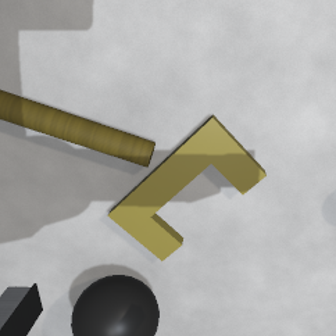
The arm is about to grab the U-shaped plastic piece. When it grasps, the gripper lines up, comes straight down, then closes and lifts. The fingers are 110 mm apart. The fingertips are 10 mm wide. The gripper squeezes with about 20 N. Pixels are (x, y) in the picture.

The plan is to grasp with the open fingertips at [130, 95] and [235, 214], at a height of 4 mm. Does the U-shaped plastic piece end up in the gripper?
Yes
